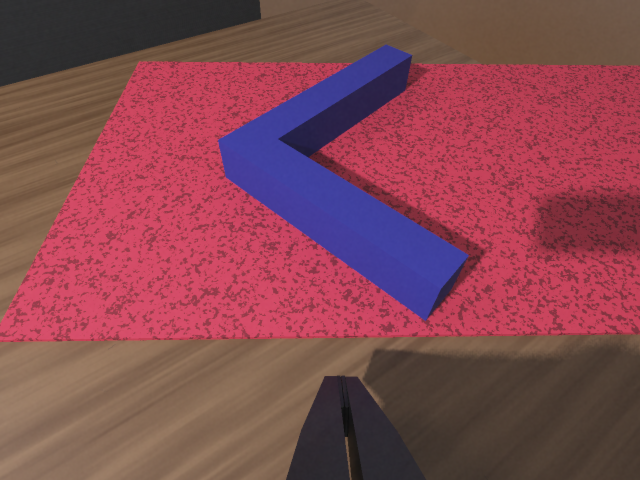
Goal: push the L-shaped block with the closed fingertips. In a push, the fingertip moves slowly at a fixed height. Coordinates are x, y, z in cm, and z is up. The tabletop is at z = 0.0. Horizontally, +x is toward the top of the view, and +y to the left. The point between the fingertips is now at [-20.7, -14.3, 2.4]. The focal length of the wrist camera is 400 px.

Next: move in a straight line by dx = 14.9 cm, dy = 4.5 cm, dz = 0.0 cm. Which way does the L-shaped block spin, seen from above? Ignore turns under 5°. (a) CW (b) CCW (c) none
a

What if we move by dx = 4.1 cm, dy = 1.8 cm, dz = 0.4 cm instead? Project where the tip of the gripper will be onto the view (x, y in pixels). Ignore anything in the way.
[296, 288]

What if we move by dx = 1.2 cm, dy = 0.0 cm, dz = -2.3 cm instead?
[336, 379]

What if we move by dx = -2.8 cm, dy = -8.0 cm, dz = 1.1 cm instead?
[602, 470]

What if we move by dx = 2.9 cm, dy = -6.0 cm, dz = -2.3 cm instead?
[464, 344]
